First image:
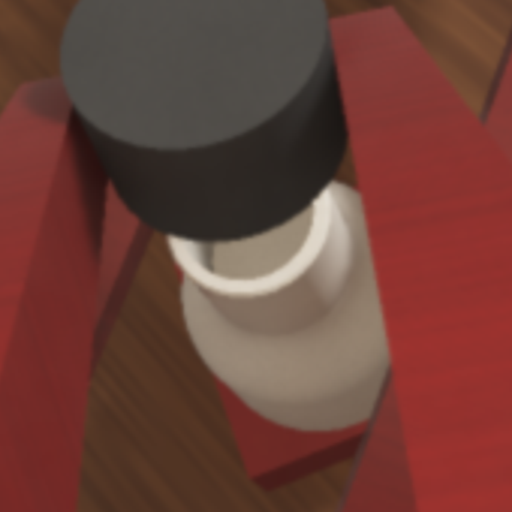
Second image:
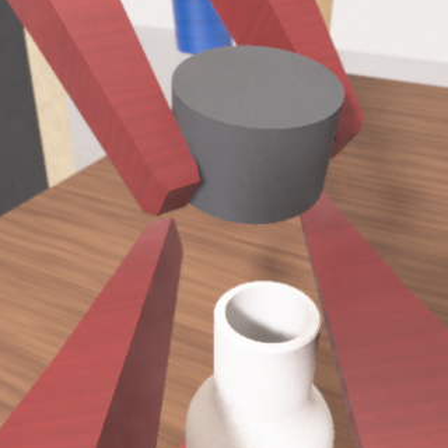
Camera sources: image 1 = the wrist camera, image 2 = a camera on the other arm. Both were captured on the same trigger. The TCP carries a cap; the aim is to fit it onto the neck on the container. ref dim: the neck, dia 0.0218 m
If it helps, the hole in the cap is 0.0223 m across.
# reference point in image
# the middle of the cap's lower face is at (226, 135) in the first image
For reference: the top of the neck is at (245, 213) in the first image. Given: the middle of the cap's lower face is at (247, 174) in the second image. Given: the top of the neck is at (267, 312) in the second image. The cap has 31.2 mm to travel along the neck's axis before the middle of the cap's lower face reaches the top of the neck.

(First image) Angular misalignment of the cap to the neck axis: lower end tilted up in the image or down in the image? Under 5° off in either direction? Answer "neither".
down

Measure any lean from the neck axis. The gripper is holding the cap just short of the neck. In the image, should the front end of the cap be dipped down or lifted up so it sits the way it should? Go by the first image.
up

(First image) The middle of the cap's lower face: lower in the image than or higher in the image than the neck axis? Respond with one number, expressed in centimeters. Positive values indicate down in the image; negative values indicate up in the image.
+0.24

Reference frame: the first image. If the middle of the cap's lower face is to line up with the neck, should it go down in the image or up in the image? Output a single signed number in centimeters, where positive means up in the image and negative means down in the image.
+0.24

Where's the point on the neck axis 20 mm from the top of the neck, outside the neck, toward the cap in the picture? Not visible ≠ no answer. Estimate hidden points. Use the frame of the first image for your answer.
(207, 157)

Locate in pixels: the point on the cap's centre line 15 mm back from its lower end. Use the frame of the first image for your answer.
(197, 52)

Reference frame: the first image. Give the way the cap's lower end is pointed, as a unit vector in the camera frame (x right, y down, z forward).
[0.22, 0.59, 0.77]

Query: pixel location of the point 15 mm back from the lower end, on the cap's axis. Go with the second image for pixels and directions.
(256, 98)

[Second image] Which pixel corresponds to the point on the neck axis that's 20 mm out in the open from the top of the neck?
(274, 229)

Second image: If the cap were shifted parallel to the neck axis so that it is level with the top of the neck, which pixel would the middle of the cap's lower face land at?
(241, 311)

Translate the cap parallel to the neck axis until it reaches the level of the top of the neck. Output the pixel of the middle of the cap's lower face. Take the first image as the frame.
(283, 227)

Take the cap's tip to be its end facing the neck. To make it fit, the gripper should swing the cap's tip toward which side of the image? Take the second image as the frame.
Right
